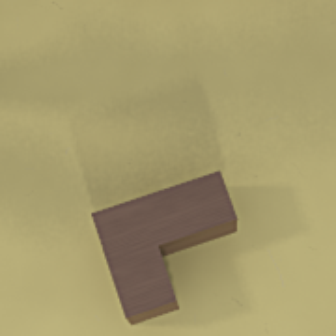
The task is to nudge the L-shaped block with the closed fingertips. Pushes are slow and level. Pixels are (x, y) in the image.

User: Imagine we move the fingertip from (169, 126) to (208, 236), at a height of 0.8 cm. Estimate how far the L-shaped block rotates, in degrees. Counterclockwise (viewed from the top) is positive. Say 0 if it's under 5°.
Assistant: -37

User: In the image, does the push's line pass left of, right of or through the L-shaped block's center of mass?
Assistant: Right of it

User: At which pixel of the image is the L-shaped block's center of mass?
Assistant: (159, 241)

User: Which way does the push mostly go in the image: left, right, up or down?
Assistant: down
